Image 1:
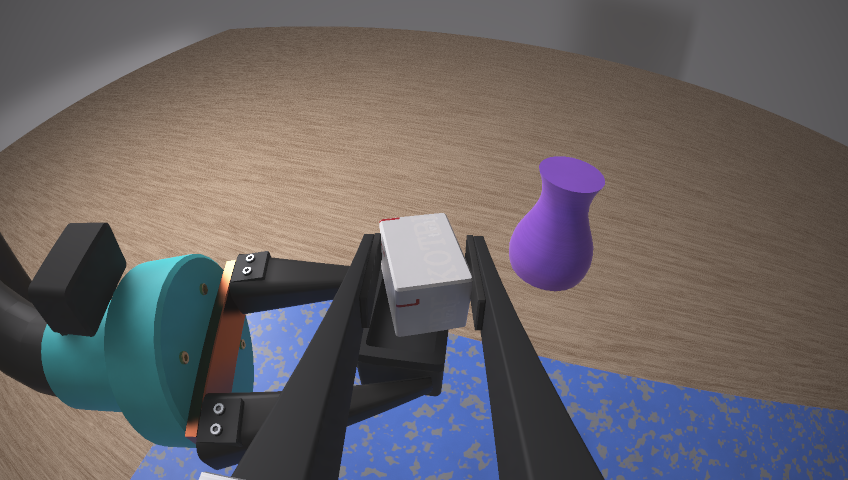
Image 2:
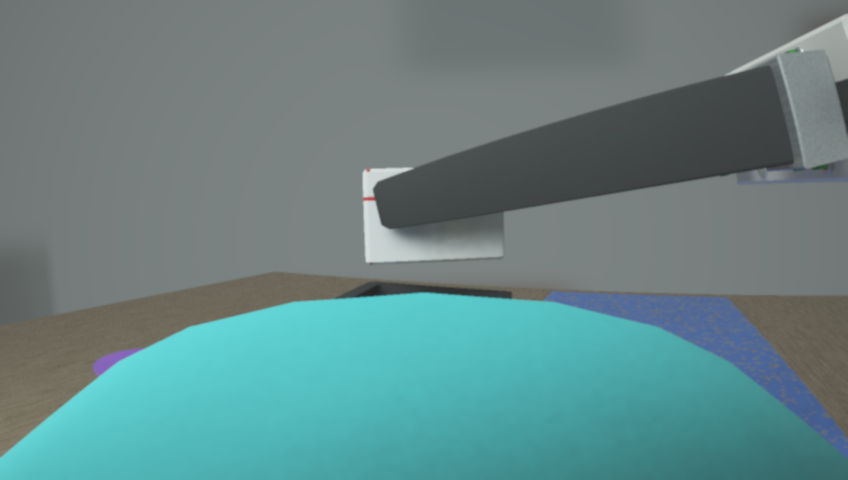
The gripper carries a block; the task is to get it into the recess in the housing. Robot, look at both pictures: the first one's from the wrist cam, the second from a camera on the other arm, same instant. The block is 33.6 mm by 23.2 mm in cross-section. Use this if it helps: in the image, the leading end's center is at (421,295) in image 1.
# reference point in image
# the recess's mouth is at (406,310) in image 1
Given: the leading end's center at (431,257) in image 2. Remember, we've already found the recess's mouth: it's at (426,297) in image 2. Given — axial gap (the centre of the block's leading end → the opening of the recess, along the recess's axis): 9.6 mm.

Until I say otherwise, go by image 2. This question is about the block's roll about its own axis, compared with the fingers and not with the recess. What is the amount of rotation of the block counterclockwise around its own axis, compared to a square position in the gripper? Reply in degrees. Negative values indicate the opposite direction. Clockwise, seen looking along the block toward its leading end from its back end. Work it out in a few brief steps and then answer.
Across its leading end, its midline runs from (370,260) to (491,254)
Square in the fingers, that would run from (371,258) to (493,256)
So it's rolled about 13° counterclockwise
So: 13
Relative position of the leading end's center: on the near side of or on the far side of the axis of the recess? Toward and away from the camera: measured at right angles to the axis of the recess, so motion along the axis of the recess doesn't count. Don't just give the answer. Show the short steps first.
Image 2: leading end at (431,257), recess at (426,297)
Image 1: leading end at (421,295), recess at (406,310)
Let g be the gap along the axis, d the offset away from image 2's camera, and s the offset to the right in image 2
s ≈ 1.2 mm
In image 2 it looks 10.5 mm out along the axis: 0.98 g + 0.22 d = 10.5
In image 1 it looks 5.1 mm across the axis (right is positive): 1.0 d + 0.05 s = 5.1
Solving: g = 9.6 mm, d = 5.0 mm
So: far side
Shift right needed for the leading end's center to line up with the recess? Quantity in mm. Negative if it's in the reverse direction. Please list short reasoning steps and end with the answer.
Leading end at (431,257), recess at (426,297)
Gap along the axis ≈ 9.6 mm
Pushed straight in, it lands at (430,293)
Its miss has a component of 4.5 px right
Scale that way ≈ 3.86 px/mm
Offset = 4.5 / 3.86 = 1.2 mm
So: -1.2
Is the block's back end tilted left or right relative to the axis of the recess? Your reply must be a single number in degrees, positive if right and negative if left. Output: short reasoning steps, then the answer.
Leading end at (431,257)
10 mm back along its center line: (430,219)
If it were straight, that would be at (432,219)
The difference has a component of 2.3 px left
At about 3.85 px/mm, that's 2.3 / 3.85 = 0.6 mm
Its back end leans asin(0.6 / 10) = 3° that way, so its leading end points right
So: -3
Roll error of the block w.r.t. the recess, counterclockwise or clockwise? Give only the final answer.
counterclockwise
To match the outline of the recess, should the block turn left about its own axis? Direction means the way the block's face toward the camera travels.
yes
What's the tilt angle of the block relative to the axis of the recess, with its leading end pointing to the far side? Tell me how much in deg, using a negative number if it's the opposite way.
-2
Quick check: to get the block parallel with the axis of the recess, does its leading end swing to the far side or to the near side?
far side
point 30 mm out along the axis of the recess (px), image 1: (405,252)
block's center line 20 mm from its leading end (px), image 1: (423,252)
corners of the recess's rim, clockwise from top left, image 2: (344,301), (378,284), (497,293), (488,314)
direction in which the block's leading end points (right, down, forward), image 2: [0.03, 1.00, 0.07]
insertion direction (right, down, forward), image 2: [-0.03, 1.00, 0.09]
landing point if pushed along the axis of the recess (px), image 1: (420,311)
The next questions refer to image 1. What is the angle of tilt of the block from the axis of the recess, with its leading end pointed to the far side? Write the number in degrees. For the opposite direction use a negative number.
-4
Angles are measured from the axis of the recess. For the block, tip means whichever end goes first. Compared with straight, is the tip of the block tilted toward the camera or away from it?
The tip is tilted 4° toward the camera.
